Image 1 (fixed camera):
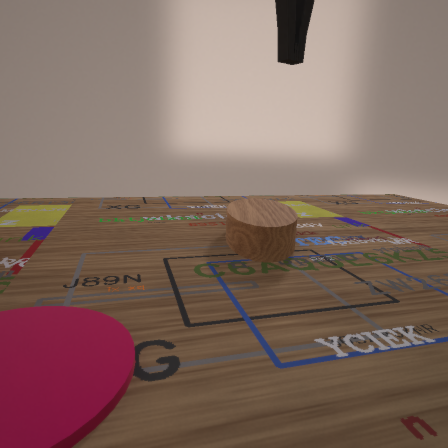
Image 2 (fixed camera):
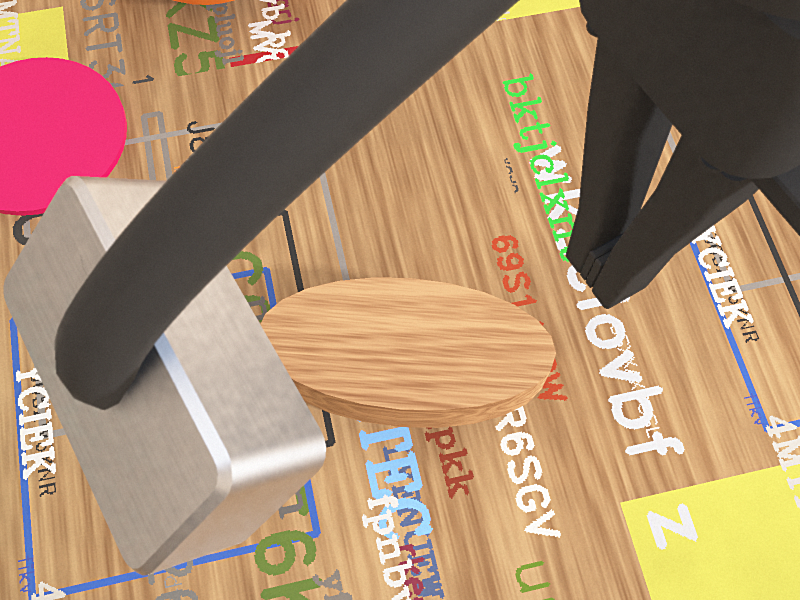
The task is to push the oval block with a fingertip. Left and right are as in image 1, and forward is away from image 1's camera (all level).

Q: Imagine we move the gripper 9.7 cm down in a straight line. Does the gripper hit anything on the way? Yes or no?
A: No
